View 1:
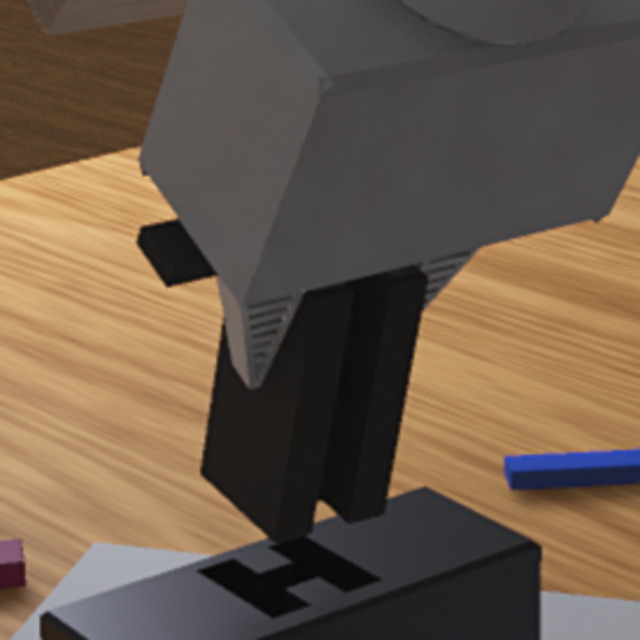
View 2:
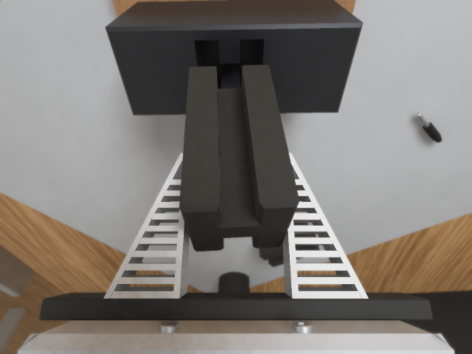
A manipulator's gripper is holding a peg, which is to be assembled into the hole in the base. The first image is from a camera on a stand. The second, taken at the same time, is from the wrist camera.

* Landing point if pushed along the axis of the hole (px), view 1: (292, 577)
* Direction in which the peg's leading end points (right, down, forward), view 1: [-0.15, 0.91, 0.40]
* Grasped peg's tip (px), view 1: (291, 498)
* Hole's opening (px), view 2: (230, 74)
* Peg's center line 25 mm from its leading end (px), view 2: (232, 136)
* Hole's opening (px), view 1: (288, 575)

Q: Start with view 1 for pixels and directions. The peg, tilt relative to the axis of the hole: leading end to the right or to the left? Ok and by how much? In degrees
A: 9° left

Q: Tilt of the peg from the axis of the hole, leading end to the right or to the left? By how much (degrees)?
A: 9° left

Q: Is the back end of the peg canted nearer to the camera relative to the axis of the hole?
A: Yes

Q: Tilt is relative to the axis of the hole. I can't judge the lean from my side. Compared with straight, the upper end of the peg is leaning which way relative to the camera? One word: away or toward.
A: toward
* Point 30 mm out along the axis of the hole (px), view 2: (229, 102)
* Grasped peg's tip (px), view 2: (229, 96)
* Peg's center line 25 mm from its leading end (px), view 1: (306, 409)
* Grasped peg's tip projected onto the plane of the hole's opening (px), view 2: (230, 77)

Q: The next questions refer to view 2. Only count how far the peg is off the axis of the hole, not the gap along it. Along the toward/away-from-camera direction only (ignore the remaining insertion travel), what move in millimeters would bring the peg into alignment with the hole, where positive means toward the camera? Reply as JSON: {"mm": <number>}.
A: {"mm": 1.6}
